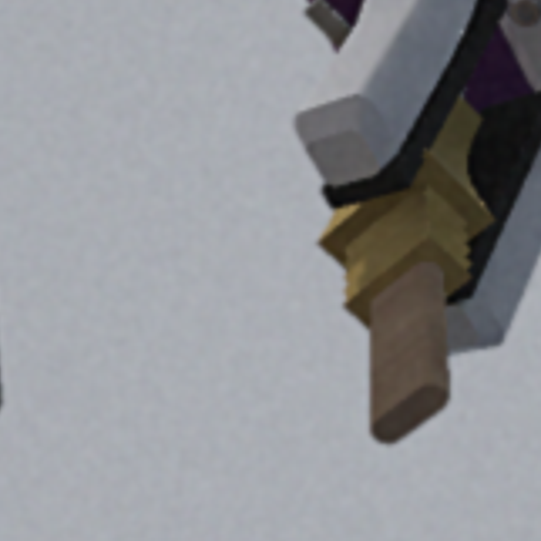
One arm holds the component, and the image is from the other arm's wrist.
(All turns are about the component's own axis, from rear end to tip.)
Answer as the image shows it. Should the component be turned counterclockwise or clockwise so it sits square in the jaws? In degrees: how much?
Clockwise, 15.0°
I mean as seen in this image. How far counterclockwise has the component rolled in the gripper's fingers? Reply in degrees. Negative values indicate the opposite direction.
+15.0
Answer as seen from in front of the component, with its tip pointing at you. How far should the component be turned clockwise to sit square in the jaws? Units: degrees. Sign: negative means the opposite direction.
+15.0
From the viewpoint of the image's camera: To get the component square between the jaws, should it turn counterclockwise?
No
